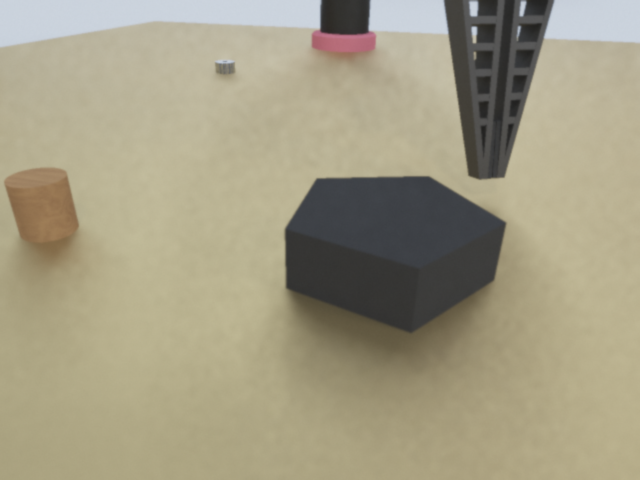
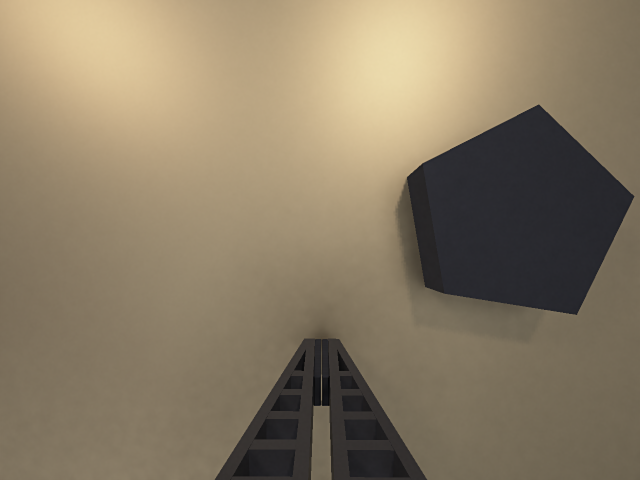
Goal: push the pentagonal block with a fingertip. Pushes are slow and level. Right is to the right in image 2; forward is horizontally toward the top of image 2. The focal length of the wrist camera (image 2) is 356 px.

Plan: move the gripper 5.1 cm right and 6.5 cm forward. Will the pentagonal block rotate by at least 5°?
Yes

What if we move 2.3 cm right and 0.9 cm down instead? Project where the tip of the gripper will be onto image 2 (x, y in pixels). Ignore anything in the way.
(378, 345)

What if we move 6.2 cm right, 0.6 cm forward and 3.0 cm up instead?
(523, 359)
